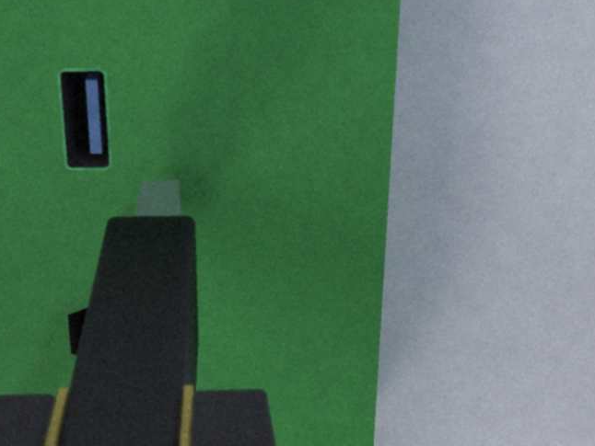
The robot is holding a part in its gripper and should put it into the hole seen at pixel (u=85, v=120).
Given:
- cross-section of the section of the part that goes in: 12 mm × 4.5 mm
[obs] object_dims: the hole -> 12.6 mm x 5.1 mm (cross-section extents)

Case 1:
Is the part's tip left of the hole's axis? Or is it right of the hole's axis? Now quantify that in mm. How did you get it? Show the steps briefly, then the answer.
Tip at (161, 223), hole at (85, 120)
Gap along the axis ≈ 4.0 mm
Pushed straight in, it lands at (164, 206)
Its miss has a component of 96.2 px right
Scale that way ≈ 8.29 px/mm
Offset = 96.2 / 8.29 = 11.6 mm
Answer: Right, 11.6 mm

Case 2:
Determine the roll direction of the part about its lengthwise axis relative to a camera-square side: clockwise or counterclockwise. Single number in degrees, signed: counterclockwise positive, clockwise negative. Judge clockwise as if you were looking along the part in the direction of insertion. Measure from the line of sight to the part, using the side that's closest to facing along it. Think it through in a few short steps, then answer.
Across its tip, its midline runs from (143, 223) to (180, 222)
Square to the camera, that would run from (143, 220) to (180, 225)
So it's rolled about 8° counterclockwise
Answer: 8

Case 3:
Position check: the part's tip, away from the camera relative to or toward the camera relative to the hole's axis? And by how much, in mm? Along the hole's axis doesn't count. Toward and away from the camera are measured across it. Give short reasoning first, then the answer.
Tip at (161, 223), hole at (85, 120)
Gap along the axis ≈ 4.0 mm
Pushed straight in, it lands at (164, 206)
Its miss has a component of 68.2 px away from the camera
Scale that way ≈ 7.35 px/mm
Offset = 68.2 / 7.35 = 9.3 mm
Answer: Away, 9.3 mm

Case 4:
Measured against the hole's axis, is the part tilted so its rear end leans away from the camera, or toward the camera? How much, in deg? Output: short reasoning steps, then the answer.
Tip at (161, 223)
30 mm back along its center line: (139, 394)
If it were straight, that would be at (140, 386)
The difference has a component of 8.7 px away from the camera
At about 8.89 px/mm, that's 8.7 / 8.89 = 1.0 mm
Its rear end leans asin(1.0 / 30) = 2° that way, so its tip points toward the camera
Answer: Away, 2°
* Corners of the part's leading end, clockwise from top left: (140, 179), (179, 179), (182, 264), (145, 265)
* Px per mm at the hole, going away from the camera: 7.6
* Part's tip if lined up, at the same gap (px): (80, 134)
